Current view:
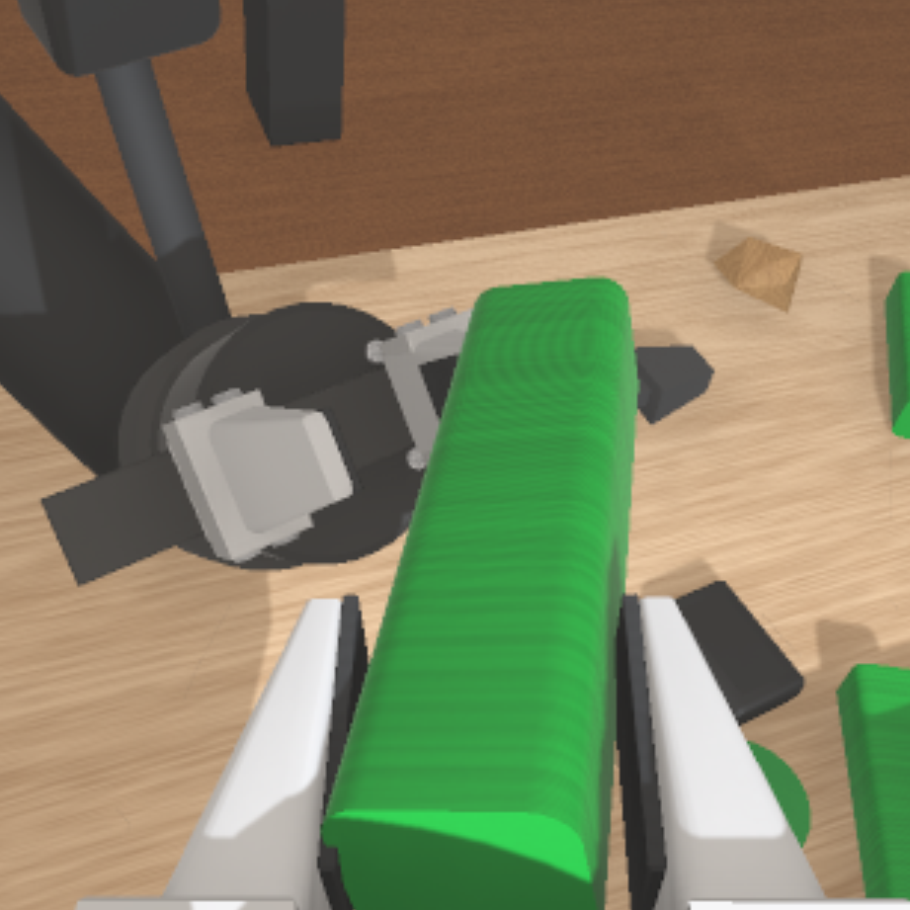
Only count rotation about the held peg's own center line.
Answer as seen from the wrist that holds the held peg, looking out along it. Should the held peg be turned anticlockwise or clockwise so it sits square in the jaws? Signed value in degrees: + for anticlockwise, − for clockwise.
-10
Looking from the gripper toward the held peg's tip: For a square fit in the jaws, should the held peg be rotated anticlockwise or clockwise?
clockwise
